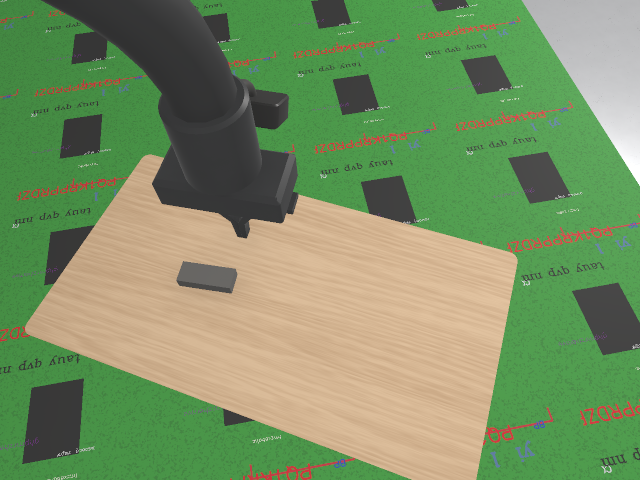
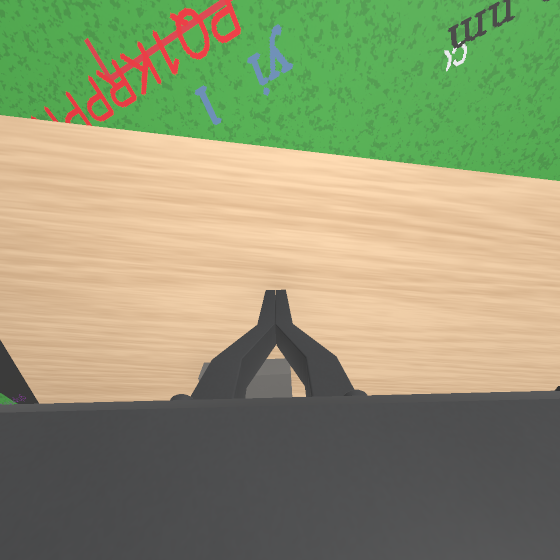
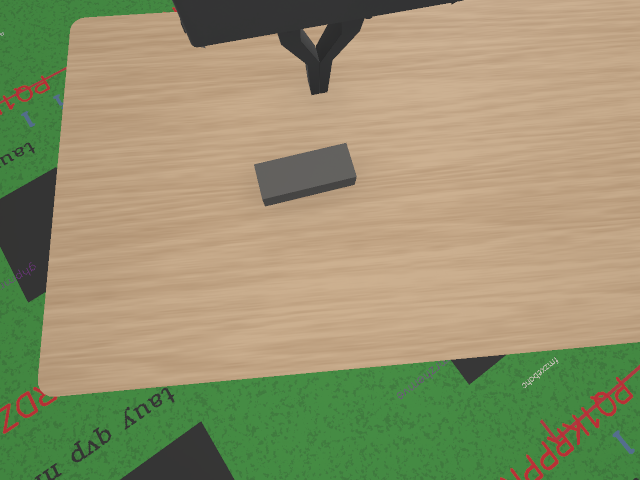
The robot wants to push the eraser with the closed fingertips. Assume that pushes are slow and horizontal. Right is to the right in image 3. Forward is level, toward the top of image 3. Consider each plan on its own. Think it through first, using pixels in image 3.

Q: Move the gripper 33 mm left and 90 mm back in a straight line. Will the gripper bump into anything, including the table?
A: Path of the gripper's tip: (317, 85) to (259, 223)
Height above the table: 4 mm to 4 mm
After 50 mm, a finger hits the eraser at (299, 154).
Answer: Yes.

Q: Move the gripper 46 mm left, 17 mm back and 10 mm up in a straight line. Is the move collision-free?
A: Path of the gripper's tip: (317, 85) to (238, 99)
Height above the table: 4 mm to 14 mm
Nothing is in the way.
Answer: Yes

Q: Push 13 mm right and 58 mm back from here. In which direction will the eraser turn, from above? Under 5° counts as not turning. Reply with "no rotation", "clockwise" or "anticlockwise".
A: Center of mass: (305, 174)
Path: (317, 85) to (339, 171)
Looking along the push, its line passes 20 mm left of the center of mass.
Pushing on the left turns it clockwise.
Answer: clockwise

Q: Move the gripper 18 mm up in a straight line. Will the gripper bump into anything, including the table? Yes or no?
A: Path of the gripper's tip: (317, 85) to (317, 66)
Height above the table: 4 mm to 22 mm
Nothing is in the way.
Answer: No

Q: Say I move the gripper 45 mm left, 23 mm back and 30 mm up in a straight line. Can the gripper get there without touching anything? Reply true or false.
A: Path of the gripper's tip: (317, 85) to (234, 86)
Height above the table: 4 mm to 34 mm
Nothing is in the way.
Answer: true
